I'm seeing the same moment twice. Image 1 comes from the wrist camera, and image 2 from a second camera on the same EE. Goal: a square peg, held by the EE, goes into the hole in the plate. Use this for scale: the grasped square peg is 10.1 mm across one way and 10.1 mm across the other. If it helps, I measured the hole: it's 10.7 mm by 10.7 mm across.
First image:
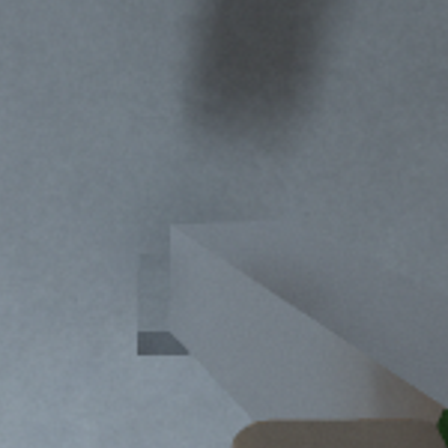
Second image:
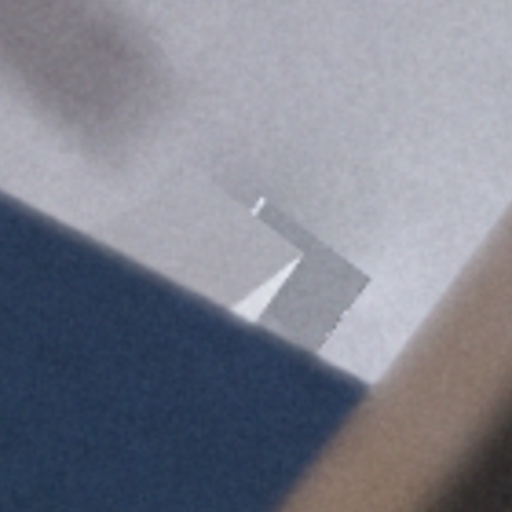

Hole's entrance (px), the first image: (191, 304)
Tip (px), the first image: (224, 276)
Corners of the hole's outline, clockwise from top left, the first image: (138, 253), (248, 250), (244, 353), (136, 355)
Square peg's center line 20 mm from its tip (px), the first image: (295, 326)
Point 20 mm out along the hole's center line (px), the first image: (246, 370)
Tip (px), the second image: (216, 262)
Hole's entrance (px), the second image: (279, 287)
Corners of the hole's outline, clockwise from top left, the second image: (261, 196), (371, 278), (297, 378), (191, 296)
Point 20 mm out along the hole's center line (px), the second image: (219, 359)
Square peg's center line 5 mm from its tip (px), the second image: (197, 275)
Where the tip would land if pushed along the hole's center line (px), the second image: (239, 239)
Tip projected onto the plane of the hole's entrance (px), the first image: (205, 257)

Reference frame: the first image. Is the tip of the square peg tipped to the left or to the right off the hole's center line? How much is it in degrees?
0 degrees

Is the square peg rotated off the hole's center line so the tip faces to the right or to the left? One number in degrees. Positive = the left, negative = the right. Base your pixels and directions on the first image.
0

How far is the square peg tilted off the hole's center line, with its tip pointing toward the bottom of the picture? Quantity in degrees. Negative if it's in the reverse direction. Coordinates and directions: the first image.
+4

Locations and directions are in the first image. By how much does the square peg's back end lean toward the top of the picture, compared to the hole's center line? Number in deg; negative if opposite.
+4

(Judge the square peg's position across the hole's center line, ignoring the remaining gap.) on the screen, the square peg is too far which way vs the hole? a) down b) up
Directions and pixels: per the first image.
b

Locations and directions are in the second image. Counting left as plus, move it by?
-3 mm

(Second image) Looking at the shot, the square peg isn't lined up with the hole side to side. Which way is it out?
Left

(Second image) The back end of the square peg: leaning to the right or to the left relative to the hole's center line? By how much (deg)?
3 degrees left
